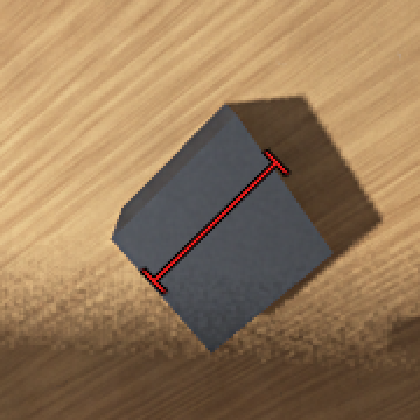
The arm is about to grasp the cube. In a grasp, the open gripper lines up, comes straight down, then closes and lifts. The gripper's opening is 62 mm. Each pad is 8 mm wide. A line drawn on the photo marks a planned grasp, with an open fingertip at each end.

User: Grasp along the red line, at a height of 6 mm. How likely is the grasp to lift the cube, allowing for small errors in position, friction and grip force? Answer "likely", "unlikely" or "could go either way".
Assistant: likely
